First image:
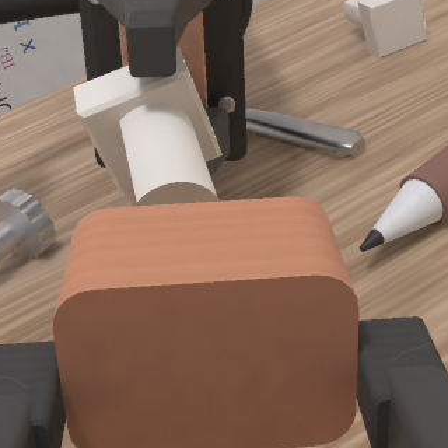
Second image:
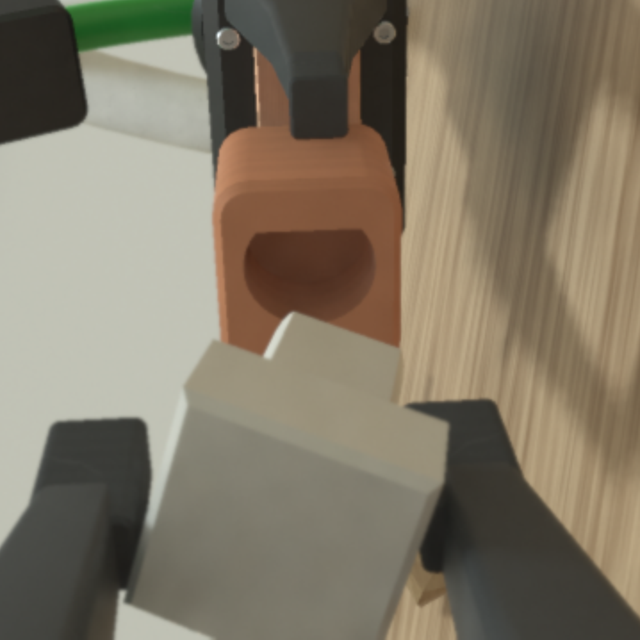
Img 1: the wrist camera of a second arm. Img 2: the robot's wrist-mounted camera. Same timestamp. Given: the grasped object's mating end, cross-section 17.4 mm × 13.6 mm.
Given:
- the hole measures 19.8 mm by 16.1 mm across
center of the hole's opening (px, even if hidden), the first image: (169, 280)
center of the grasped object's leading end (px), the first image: (175, 219)
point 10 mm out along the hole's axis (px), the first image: (169, 246)
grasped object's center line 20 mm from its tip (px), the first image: (158, 155)
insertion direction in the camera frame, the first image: [0.05, 0.38, -0.93]
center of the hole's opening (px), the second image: (309, 267)
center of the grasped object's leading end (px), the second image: (335, 364)
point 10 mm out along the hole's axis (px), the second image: (312, 303)
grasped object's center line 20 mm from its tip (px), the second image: (308, 445)
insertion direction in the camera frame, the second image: [0.00, -0.37, 0.93]
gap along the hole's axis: 23.3 mm
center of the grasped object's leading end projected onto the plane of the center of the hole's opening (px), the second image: (326, 271)
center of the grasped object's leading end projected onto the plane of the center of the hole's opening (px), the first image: (175, 292)

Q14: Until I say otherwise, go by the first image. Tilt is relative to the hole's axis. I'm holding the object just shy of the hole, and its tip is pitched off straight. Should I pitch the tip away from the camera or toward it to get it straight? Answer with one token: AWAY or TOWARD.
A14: TOWARD

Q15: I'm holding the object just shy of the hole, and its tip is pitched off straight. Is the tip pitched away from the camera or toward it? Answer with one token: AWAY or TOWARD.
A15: AWAY

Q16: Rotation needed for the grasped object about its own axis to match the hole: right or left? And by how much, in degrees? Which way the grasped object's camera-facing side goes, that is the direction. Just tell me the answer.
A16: 16.9° right

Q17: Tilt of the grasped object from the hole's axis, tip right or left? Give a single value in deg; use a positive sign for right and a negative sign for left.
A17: 10.2

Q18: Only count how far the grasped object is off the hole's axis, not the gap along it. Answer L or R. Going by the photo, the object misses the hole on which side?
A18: R

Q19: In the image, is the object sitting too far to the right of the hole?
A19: Yes

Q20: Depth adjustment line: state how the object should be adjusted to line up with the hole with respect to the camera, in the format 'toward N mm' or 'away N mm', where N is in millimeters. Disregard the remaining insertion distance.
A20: toward 2.4 mm

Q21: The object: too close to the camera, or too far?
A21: Too far

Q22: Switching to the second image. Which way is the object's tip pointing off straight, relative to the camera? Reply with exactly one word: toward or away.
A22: away

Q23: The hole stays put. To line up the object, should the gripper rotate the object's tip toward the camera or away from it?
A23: Rotate the tip 10.2° toward the camera.
